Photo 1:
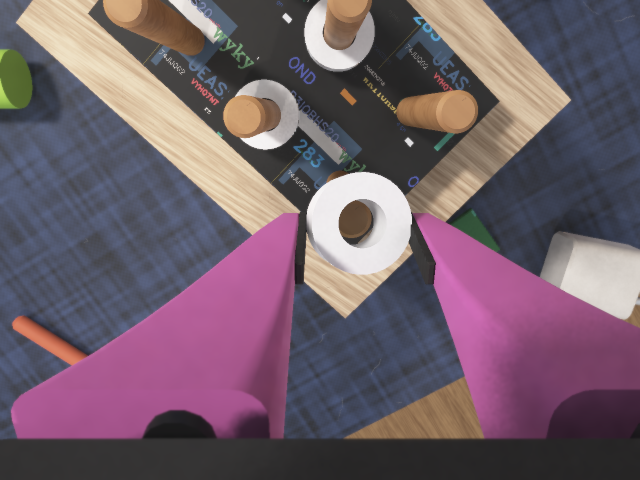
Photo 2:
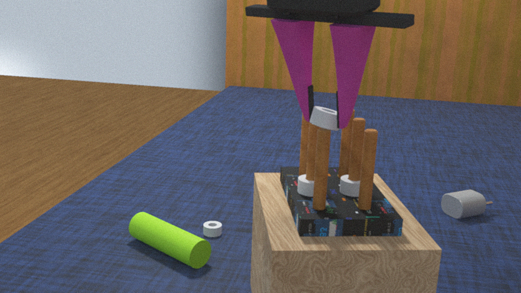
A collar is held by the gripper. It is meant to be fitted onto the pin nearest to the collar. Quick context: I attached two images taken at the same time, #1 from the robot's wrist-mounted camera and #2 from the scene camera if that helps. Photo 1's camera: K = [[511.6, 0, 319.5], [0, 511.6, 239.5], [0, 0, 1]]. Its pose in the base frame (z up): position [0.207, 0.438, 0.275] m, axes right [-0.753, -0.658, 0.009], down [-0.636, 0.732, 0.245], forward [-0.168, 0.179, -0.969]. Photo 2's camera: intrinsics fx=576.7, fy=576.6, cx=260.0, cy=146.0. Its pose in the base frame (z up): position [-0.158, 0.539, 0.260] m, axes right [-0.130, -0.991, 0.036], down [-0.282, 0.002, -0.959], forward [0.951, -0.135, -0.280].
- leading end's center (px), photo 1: (351, 222)
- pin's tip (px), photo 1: (351, 219)
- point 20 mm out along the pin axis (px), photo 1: (359, 243)
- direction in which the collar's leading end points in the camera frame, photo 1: [-0.14, -0.06, 0.99]
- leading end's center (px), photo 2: (324, 125)
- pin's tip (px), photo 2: (324, 129)
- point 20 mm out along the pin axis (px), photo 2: (326, 98)
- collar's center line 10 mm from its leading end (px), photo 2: (328, 110)
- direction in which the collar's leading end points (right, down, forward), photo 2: [-0.26, 0.94, 0.22]
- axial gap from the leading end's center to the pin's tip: 2.3 mm
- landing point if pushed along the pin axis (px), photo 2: (323, 129)
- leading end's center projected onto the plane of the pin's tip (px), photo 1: (351, 220)

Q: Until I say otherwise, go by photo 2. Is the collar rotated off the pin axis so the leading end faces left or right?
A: left

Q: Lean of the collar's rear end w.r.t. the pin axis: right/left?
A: right

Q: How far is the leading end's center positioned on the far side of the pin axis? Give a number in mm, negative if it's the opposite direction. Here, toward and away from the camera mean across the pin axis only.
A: 0.0

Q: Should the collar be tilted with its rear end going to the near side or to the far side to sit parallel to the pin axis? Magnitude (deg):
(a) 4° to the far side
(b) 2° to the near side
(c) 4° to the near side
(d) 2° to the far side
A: c

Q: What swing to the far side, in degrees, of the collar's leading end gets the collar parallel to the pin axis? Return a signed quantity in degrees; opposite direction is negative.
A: 4
